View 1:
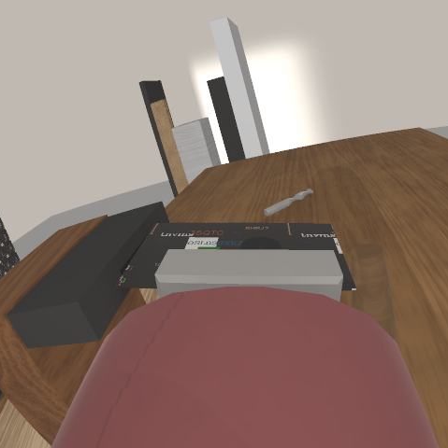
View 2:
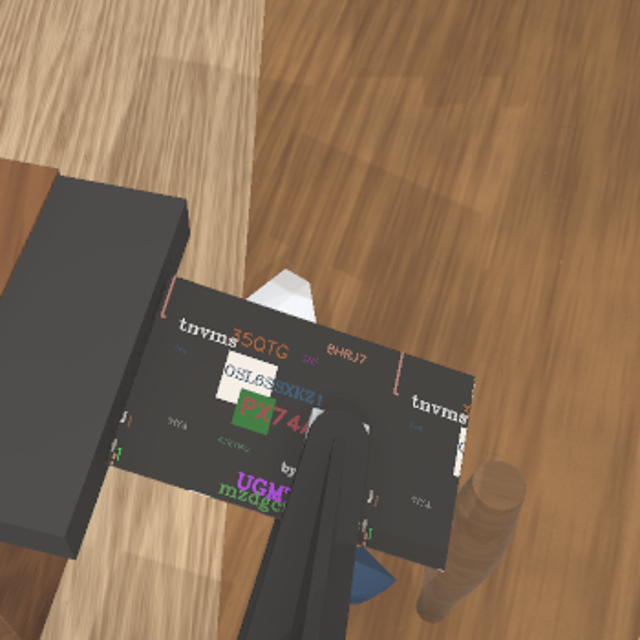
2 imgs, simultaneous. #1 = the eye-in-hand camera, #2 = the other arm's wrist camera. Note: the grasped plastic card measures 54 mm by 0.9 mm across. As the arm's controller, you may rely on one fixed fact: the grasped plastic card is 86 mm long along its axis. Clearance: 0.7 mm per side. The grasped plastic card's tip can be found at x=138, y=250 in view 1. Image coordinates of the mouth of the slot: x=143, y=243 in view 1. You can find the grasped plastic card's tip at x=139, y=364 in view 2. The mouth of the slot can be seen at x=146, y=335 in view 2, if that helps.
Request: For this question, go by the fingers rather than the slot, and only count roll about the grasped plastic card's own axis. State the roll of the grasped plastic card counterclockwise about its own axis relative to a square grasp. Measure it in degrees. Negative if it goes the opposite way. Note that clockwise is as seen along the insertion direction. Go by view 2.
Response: 2

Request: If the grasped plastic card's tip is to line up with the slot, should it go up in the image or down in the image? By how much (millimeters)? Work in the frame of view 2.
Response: 7.5 mm up

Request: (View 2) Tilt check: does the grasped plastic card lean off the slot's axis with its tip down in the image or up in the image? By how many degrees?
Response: 6° up

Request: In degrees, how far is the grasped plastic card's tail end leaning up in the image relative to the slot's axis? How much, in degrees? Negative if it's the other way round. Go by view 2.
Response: -6

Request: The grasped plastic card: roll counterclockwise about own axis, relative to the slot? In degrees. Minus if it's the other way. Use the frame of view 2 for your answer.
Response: 3

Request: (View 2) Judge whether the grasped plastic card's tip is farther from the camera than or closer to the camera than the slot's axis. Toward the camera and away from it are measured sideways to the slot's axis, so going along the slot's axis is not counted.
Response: closer

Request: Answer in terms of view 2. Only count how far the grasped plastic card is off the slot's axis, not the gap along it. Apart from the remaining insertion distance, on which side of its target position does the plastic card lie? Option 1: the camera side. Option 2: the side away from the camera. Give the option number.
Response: 1

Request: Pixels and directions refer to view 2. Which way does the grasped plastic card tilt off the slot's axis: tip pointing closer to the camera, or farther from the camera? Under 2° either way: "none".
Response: closer
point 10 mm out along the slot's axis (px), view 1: x=162, y=238
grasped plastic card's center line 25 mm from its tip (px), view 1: x=194, y=250
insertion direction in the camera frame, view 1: [-0.97, 0.21, 0.11]
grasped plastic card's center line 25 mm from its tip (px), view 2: x=234, y=395
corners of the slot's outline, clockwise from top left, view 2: x=176, y=247, x=176, y=252, x=112, y=432, x=111, y=428
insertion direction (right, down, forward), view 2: [-0.97, -0.20, 0.14]
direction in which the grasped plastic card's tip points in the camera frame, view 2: [-0.95, -0.31, -0.07]
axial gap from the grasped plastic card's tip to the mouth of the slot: 1.0 mm
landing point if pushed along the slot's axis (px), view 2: x=135, y=363
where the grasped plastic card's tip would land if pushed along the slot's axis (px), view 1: x=136, y=250

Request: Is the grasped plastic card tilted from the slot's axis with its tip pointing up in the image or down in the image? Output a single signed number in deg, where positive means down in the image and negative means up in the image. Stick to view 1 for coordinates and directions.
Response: -13

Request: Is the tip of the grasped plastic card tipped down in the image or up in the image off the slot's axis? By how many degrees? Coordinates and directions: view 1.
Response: 13° up

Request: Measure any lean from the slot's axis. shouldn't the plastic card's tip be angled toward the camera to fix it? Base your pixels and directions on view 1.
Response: no

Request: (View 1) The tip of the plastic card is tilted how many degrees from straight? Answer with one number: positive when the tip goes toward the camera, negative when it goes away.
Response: +5°
